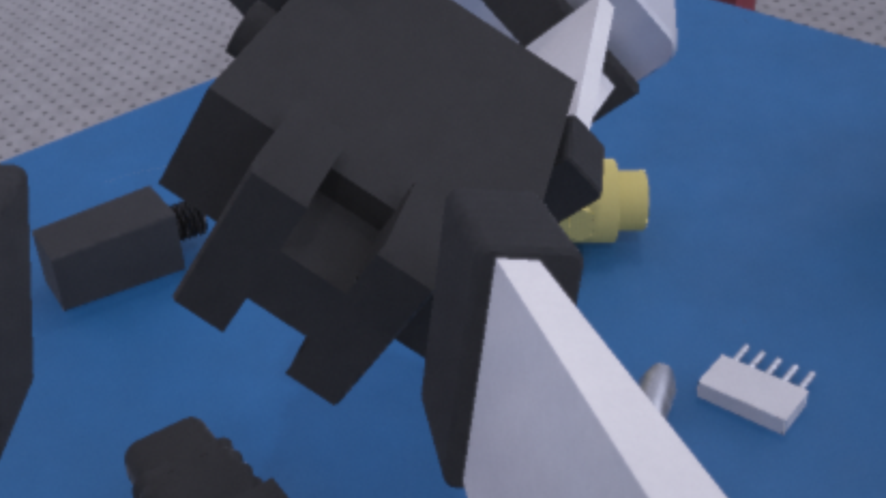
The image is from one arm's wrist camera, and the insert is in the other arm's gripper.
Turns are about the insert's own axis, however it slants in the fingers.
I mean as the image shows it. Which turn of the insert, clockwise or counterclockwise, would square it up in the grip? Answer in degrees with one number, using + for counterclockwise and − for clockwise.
-16
